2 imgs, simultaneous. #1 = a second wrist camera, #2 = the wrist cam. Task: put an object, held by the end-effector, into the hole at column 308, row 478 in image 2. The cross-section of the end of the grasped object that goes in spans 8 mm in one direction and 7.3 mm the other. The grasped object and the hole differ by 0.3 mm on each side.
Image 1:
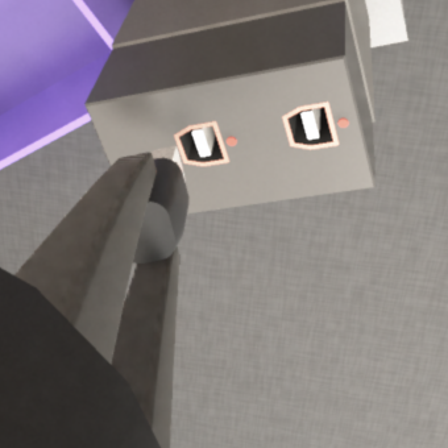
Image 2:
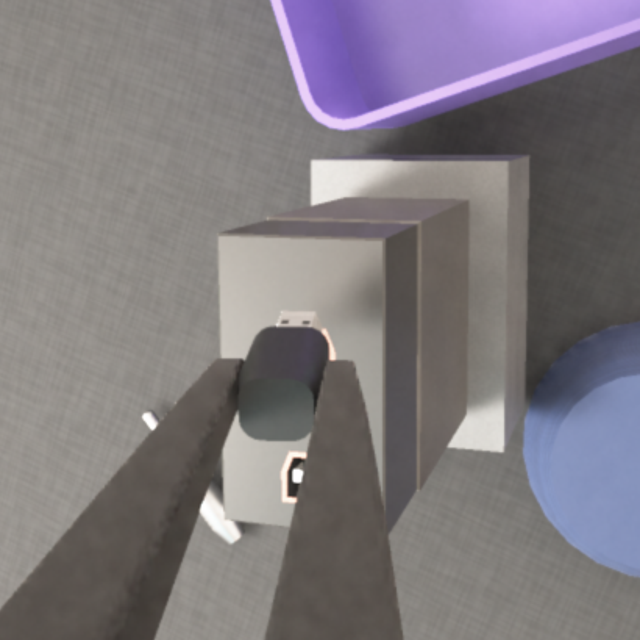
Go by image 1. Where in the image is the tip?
(164, 166)
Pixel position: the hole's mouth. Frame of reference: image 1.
(309, 127)
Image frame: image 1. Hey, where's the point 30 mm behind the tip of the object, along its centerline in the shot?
(145, 229)
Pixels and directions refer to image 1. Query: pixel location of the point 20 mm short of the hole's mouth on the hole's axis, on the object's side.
(305, 187)
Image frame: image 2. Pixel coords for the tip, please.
(299, 330)
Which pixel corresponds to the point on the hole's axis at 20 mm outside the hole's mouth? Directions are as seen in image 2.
(268, 520)
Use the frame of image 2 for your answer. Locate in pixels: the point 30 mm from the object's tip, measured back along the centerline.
(277, 406)
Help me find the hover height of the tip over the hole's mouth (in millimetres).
8 mm
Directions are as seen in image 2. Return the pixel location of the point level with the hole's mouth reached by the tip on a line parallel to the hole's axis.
(314, 321)
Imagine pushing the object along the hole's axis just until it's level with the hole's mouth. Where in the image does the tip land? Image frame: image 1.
(171, 144)
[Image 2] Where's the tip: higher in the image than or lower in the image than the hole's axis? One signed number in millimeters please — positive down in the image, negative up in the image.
-30
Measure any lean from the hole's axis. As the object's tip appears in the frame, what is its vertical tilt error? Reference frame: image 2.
Tip tilted up
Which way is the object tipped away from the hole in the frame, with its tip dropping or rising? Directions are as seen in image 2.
rising
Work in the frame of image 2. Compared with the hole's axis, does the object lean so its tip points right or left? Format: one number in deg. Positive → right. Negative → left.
-13
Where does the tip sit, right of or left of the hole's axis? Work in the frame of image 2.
right
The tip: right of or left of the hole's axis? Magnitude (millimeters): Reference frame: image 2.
right, 1 mm
